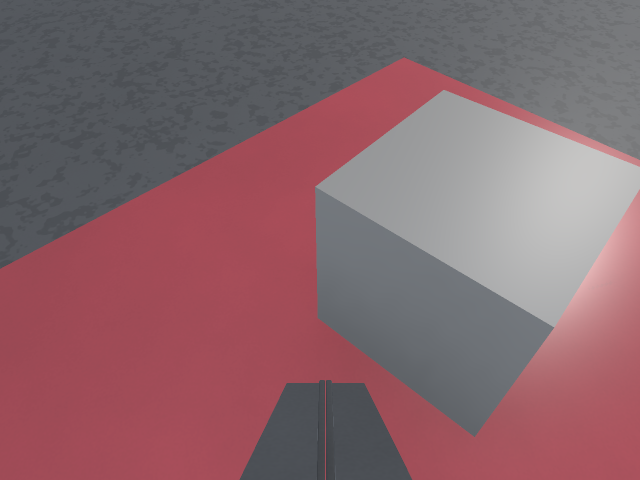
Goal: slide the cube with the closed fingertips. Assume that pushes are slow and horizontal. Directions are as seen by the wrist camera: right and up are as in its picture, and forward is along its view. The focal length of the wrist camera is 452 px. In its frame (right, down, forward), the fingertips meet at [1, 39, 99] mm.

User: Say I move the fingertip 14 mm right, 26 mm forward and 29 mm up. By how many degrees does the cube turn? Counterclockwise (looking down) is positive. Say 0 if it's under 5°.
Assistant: -20

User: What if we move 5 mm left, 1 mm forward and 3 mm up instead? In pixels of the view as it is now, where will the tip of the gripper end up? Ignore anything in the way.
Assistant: [304, 404]

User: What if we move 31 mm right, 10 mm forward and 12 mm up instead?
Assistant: [455, 350]

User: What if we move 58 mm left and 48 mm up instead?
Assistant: [61, 196]

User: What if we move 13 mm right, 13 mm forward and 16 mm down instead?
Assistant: [375, 461]

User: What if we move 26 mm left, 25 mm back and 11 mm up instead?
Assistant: [169, 409]
